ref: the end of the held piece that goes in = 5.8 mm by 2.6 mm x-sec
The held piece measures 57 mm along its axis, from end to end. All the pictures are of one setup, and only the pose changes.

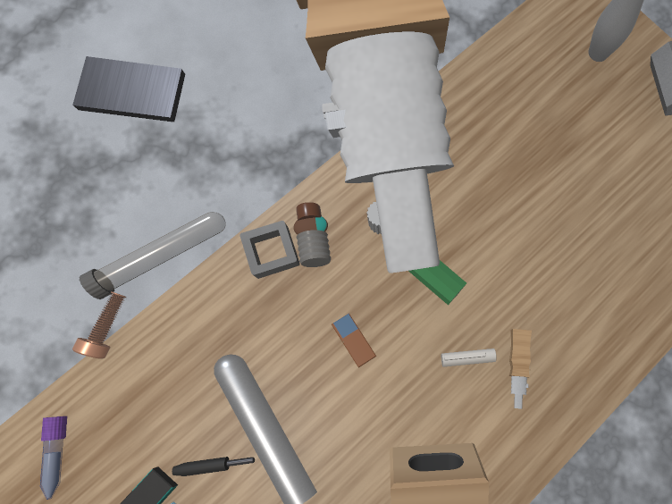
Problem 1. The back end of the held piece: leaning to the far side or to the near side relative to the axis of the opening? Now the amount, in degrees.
far side, 6.1 degrees
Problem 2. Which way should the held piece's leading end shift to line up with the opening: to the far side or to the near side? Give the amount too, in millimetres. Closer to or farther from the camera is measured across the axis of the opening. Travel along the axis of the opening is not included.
near side, 0.1 mm
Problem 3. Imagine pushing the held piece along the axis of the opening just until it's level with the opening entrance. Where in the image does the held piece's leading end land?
(415, 461)

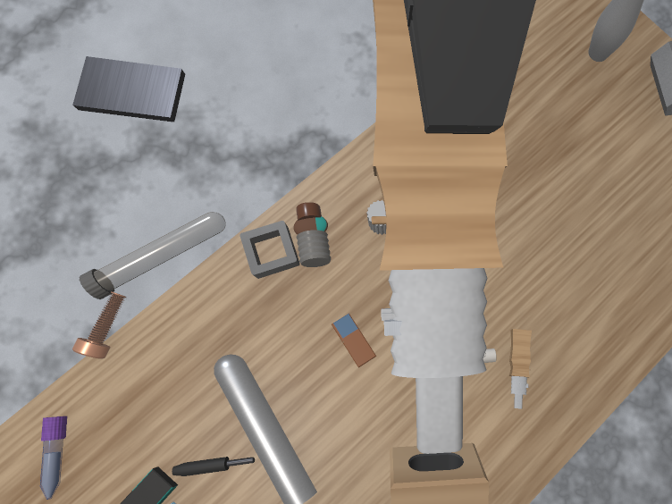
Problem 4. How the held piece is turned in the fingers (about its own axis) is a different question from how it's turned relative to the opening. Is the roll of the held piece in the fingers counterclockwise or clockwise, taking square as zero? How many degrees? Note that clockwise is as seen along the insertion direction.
0.0 degrees
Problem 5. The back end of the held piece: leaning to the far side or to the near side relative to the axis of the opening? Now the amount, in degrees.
far side, 4.6 degrees
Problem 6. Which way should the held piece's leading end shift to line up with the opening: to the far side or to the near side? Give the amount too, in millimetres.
near side, 1.4 mm
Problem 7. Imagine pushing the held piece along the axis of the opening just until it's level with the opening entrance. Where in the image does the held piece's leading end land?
(439, 455)
